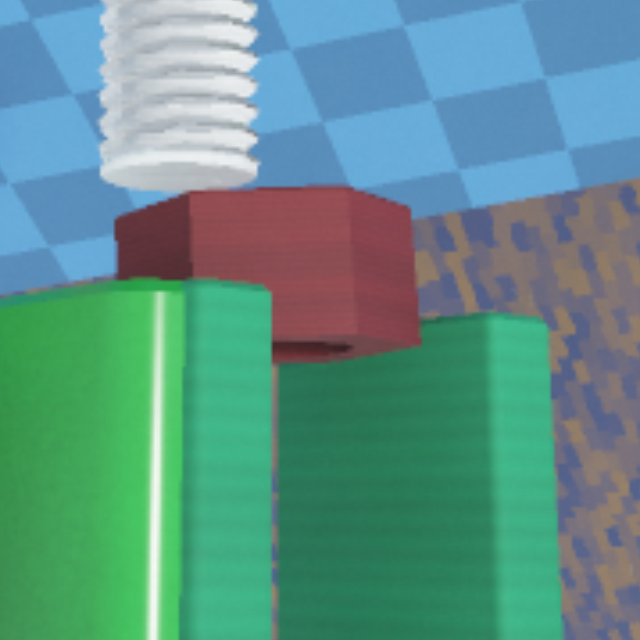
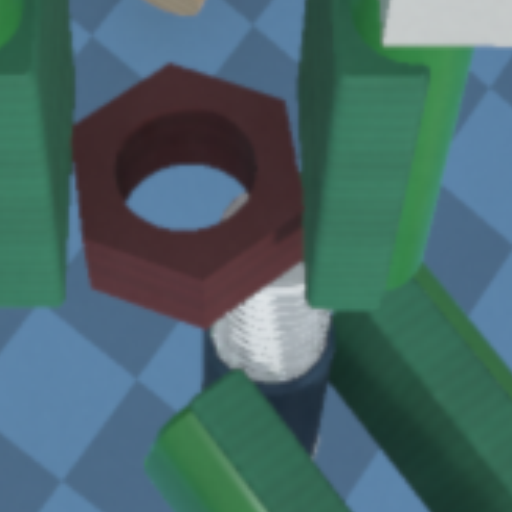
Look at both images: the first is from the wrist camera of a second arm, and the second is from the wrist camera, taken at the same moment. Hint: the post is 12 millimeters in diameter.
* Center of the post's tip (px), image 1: [178, 177]
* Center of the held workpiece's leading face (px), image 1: [262, 210]
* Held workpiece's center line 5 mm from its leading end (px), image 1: [266, 278]
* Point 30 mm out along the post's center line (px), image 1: [178, 629]
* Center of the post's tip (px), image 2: [279, 235]
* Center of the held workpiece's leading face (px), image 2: [189, 222]
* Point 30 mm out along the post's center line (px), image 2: [299, 49]
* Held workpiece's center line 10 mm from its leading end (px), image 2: [185, 168]
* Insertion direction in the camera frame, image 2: [0.00, 0.52, 0.86]
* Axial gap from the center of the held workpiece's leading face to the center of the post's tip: 1 mm
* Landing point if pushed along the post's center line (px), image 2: [189, 229]
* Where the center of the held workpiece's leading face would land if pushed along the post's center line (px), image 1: [262, 192]
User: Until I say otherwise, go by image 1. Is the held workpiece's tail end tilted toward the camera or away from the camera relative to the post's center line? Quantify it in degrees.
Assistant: Away, 1°
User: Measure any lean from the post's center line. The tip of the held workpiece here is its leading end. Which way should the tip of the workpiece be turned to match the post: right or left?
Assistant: Right
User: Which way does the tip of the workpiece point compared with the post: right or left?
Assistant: Left
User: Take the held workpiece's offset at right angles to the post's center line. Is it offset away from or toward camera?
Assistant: Away
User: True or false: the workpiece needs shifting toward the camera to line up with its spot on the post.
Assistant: True
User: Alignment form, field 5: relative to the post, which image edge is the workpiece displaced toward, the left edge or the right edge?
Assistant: Right edge
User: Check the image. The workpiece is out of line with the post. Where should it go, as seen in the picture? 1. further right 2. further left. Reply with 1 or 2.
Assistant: 2
